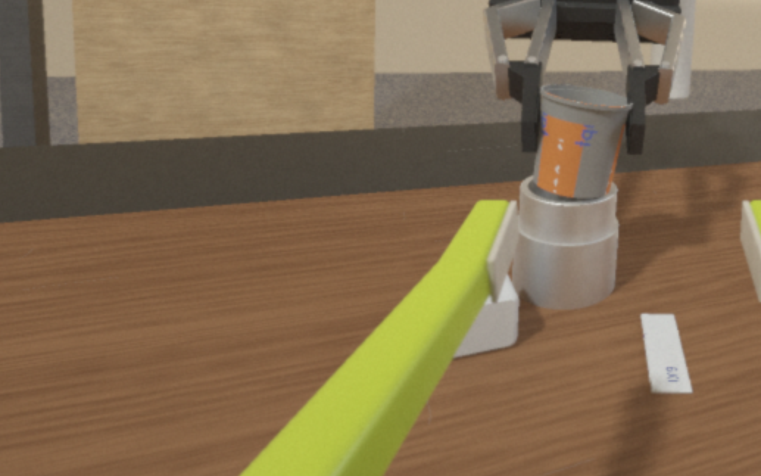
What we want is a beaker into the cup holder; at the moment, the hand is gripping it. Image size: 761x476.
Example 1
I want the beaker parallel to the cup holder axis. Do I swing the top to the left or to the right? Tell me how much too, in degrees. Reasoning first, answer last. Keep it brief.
Lower end at [571, 183]
30 mm back along its center line: [582, 124]
If it were straight, that would be at [575, 124]
The difference has a component of 6.8 px to the right
At about 2.04 px/mm, that's 6.8 / 2.04 = 3.3 mm
Its top leans asin(3.3 / 30) = 6° that way, so its lower end points to the left
Answer: 6 deg left
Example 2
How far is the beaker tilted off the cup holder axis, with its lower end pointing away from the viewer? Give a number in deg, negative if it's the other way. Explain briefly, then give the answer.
If it were straight, the beaker would be seen about 70° from end-on
It's seen about 71° from end-on
Its top leans 71 - 70 = 1° away from the viewer, so its lower end points toward the viewer
Answer: -1
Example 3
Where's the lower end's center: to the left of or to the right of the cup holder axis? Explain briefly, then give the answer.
Lower end at [571, 183], cup holder at [569, 185]
Gap along the axis ≈ 2.3 mm
Pushed straight in, it lands at [571, 187]
Its miss has a component of 2.4 px to the right
Scale that way ≈ 2.01 px/mm
Offset = 2.4 / 2.01 = 1.2 mm
Answer: Right
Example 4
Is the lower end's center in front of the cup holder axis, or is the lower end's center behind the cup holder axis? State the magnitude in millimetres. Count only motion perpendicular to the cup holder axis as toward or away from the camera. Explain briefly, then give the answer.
Lower end at [571, 183], cup holder at [569, 185]
Gap along the axis ≈ 2.3 mm
Pushed straight in, it lands at [571, 187]
Its miss has a component of 1.8 px toward the viewer
Scale that way ≈ 0.71 px/mm
Offset = 1.8 / 0.71 = 2.5 mm
Answer: 2.5 mm in front
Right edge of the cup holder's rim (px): [610, 187]
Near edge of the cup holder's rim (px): [568, 201]
